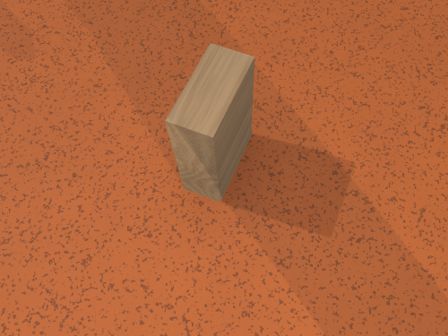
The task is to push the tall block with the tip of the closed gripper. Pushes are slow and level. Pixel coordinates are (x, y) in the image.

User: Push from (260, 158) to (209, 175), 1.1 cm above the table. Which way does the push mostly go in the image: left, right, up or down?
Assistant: left

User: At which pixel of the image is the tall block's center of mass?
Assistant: (215, 129)

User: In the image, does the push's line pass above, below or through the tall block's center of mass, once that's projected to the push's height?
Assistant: Below it

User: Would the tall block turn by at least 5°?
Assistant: Yes.
